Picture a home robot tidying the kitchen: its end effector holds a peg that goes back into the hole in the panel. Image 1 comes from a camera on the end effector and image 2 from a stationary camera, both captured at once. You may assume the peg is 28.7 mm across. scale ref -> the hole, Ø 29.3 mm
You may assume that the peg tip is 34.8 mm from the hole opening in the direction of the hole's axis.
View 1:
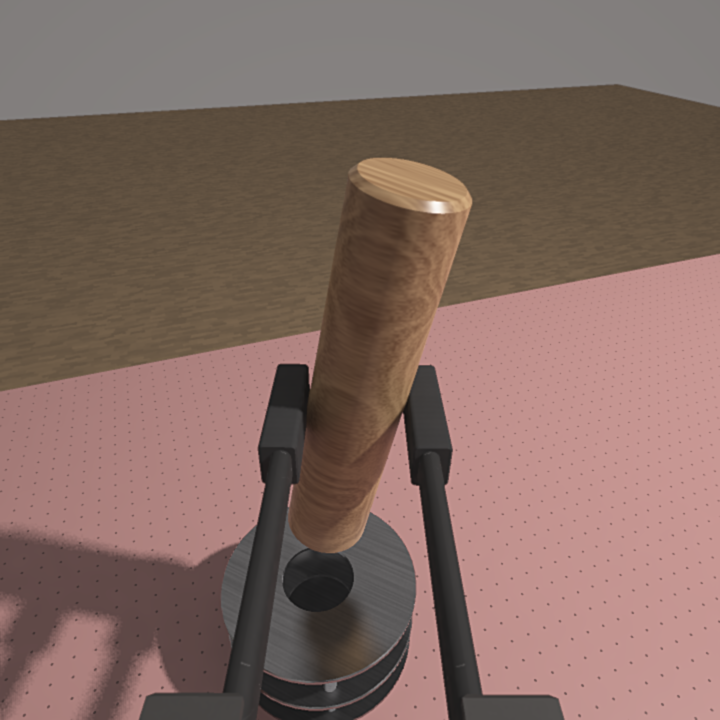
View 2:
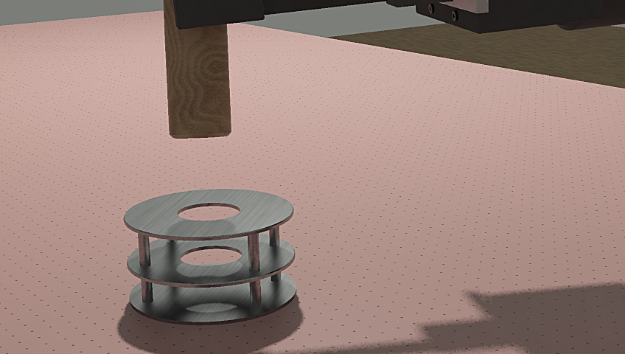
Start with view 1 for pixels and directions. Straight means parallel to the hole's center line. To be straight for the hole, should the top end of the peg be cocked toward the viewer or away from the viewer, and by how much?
Away from the viewer, 3°
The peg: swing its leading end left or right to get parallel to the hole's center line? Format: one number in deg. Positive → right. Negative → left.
10
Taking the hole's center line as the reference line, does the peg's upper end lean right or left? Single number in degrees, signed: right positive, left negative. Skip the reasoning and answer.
10
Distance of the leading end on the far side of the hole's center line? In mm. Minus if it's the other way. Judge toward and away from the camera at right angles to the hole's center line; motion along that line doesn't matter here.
1.0
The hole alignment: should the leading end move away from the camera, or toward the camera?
Toward
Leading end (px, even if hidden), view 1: (326, 520)
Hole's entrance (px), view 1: (318, 577)
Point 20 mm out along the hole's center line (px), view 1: (316, 547)
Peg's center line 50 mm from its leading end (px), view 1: (349, 426)
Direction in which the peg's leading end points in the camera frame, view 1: [-0.19, 0.78, 0.60]
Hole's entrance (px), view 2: (208, 211)
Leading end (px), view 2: (200, 137)
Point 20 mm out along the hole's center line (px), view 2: (206, 169)
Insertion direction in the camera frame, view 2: [0.03, 0.97, 0.25]
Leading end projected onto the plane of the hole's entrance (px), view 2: (204, 209)
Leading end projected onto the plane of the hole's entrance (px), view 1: (328, 574)
